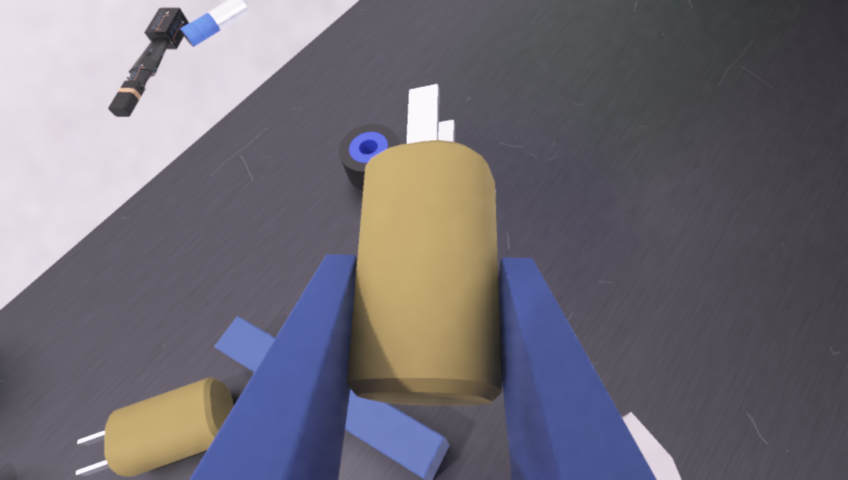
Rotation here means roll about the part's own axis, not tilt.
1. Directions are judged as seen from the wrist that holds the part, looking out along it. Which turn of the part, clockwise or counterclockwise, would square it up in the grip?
clockwise

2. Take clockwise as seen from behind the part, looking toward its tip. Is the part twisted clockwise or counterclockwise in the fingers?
counterclockwise

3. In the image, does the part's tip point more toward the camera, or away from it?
away

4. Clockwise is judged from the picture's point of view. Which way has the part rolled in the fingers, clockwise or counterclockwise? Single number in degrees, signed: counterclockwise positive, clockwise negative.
+18.2
